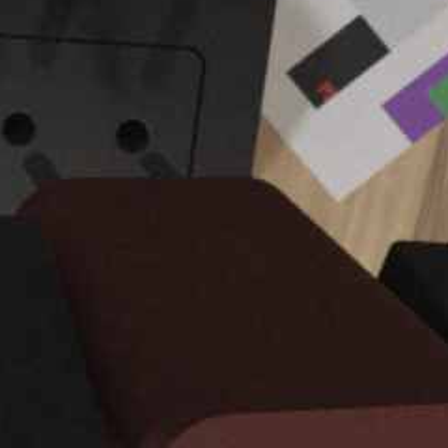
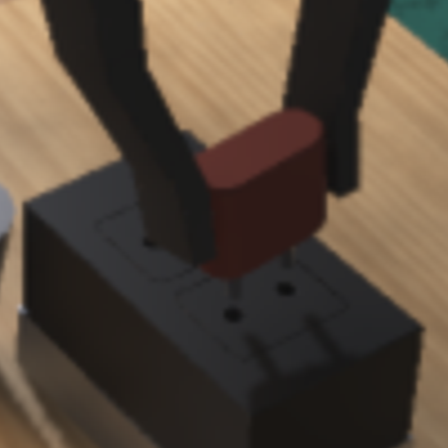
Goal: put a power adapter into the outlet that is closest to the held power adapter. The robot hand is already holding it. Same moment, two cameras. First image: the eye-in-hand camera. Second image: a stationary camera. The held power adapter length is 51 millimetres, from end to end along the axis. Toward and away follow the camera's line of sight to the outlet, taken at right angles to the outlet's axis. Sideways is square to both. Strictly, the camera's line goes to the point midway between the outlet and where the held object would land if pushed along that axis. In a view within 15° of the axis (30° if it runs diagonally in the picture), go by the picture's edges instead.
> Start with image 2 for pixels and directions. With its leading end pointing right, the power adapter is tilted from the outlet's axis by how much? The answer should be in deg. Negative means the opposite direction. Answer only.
4.7

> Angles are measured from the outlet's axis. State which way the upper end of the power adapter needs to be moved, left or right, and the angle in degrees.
Right, 4.7 degrees

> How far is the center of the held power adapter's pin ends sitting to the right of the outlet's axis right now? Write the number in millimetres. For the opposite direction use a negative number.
-0.2

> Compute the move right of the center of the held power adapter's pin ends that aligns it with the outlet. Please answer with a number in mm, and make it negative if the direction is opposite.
0.2

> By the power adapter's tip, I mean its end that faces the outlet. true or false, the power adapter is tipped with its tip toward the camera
false

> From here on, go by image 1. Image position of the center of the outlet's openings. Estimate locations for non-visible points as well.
(76, 132)

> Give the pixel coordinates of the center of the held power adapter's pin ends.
(92, 162)

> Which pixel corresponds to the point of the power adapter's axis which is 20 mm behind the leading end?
(162, 254)

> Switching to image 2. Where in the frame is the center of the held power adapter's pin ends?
(261, 280)

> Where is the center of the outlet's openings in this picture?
(260, 301)

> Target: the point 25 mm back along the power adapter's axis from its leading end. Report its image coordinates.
(259, 216)

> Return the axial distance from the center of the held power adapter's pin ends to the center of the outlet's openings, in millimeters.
7.9

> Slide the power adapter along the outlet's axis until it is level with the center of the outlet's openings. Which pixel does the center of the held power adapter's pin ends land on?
(259, 301)

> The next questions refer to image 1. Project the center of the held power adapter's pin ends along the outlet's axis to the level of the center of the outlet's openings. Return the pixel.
(76, 134)
